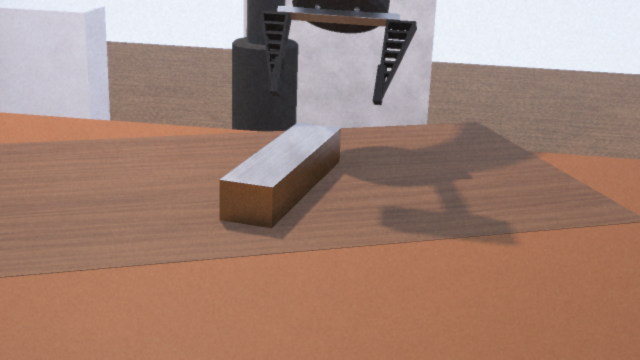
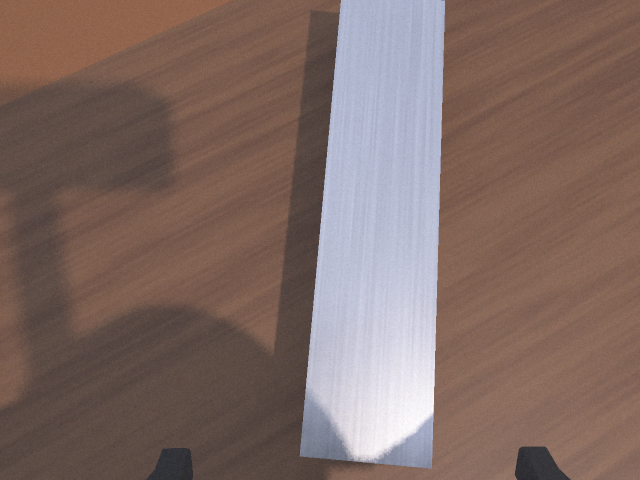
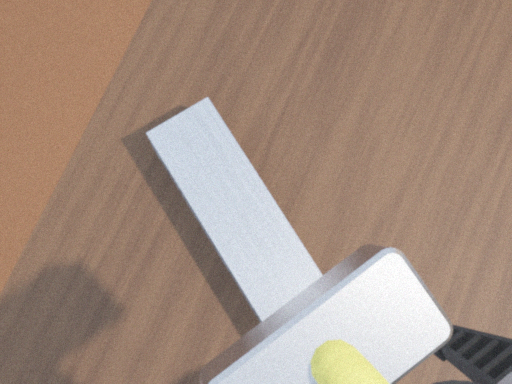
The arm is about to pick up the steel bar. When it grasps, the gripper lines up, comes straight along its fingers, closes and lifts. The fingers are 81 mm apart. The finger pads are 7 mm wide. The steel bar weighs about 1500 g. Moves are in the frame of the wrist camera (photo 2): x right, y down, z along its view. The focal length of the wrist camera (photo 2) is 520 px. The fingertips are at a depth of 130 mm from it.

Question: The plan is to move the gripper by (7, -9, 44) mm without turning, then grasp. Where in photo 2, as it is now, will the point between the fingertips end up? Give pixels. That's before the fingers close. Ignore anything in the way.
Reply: (366, 378)

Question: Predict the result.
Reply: It swings in the fingers, since they grip too far from its center of mass.
